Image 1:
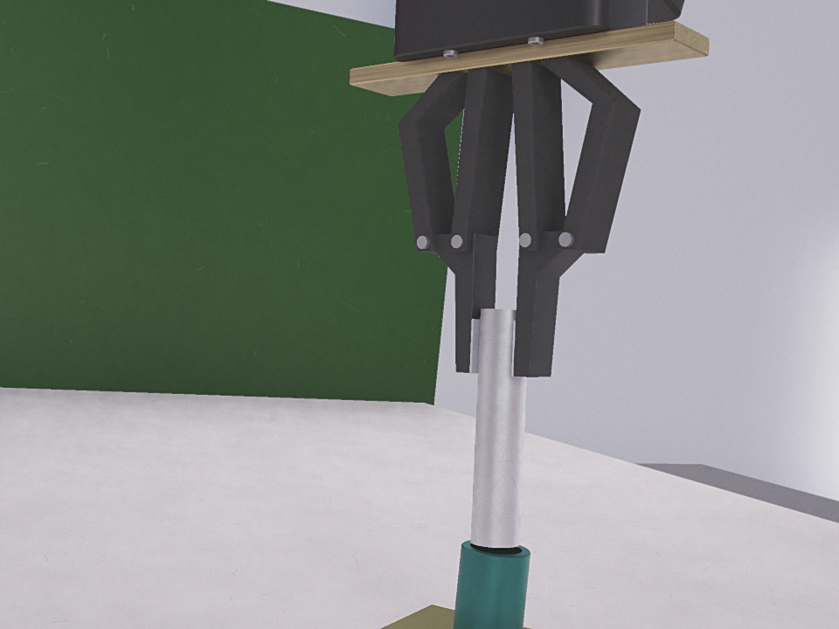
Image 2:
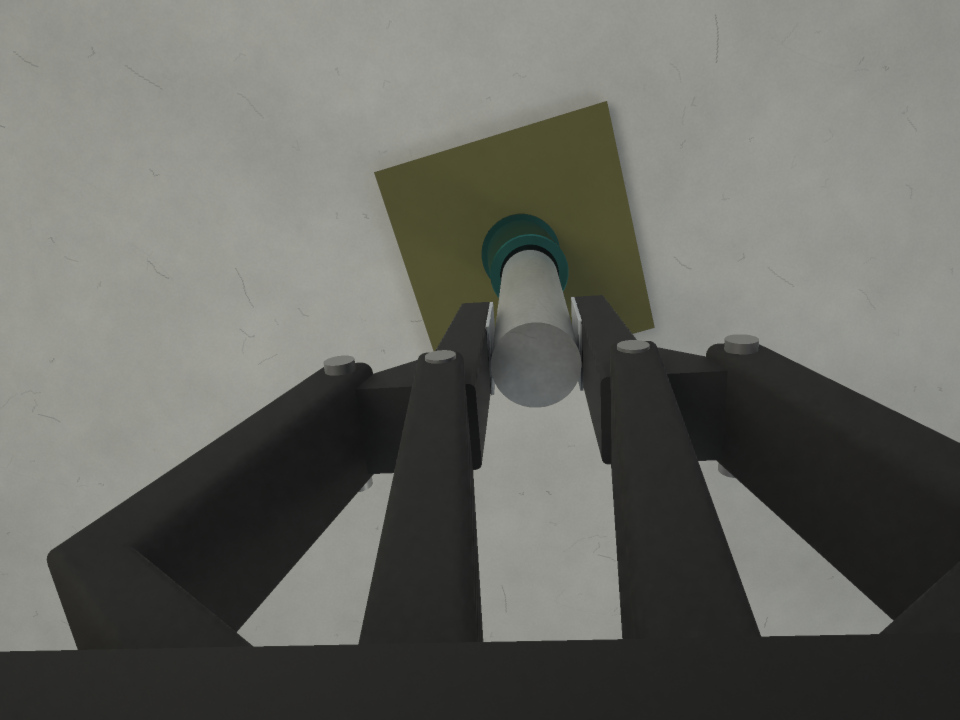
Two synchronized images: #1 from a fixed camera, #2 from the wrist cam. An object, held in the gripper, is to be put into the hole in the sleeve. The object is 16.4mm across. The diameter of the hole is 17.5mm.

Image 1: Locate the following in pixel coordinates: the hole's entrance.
(496, 547)
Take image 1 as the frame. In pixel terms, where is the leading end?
(494, 543)
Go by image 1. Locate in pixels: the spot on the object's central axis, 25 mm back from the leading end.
(498, 468)
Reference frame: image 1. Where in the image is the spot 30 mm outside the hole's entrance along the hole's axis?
(505, 459)
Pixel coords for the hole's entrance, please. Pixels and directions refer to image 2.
(529, 274)
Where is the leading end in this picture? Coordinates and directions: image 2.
(529, 277)
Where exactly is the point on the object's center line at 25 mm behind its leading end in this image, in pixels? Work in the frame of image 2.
(531, 297)
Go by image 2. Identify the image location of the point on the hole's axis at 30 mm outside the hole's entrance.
(539, 297)
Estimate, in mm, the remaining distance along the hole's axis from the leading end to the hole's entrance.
1.6 mm
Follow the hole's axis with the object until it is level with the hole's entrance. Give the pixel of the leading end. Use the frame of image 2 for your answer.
(529, 276)
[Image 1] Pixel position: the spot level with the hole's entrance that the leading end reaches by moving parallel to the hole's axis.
(494, 547)
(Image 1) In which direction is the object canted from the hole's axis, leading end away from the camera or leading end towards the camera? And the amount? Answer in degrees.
2° towards
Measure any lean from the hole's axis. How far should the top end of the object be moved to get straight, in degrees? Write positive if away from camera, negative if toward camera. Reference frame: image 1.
-2°
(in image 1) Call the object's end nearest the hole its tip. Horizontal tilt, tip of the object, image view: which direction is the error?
Right
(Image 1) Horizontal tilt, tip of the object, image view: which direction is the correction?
Left
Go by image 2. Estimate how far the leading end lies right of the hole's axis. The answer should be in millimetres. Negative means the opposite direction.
-0.1
